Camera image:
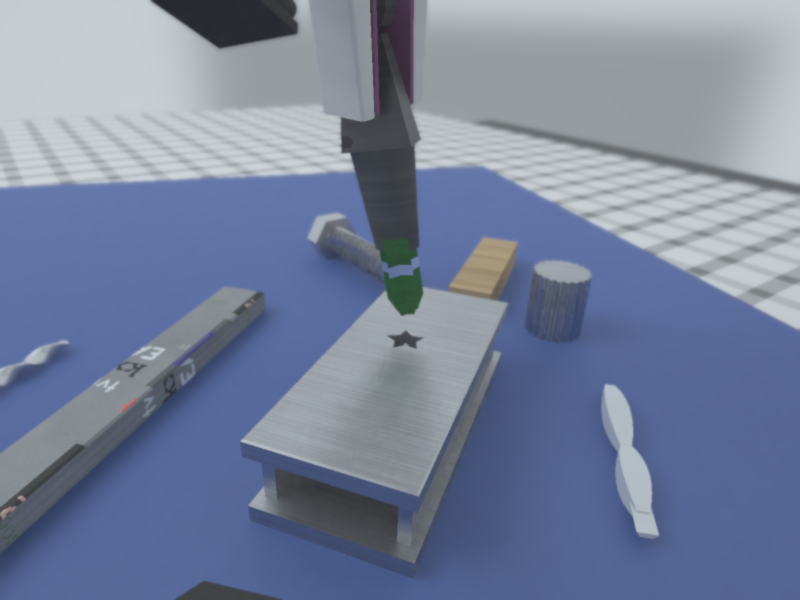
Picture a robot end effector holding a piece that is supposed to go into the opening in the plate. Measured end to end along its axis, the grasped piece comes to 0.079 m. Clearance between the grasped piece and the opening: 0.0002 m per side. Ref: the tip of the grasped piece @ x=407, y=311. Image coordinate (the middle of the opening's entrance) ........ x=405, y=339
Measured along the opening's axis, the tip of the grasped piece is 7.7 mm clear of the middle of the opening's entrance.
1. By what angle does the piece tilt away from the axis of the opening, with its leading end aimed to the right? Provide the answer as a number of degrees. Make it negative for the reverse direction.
10
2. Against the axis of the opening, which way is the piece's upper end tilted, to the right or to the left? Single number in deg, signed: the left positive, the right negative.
10
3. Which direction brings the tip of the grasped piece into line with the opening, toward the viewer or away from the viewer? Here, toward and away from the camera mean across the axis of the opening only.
Toward
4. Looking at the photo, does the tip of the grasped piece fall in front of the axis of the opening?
No
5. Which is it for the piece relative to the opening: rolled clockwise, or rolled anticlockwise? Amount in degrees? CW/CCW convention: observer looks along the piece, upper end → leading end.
4° anticlockwise
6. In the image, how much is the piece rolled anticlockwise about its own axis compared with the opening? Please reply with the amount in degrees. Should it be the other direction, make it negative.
4
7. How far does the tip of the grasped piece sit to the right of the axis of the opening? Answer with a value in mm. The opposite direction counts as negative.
0
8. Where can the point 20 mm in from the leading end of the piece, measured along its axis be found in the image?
x=396, y=240
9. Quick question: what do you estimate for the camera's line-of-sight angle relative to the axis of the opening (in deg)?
60
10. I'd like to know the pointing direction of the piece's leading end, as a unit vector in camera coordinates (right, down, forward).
[0.15, 0.89, 0.43]
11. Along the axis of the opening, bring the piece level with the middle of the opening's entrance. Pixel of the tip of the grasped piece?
x=406, y=336
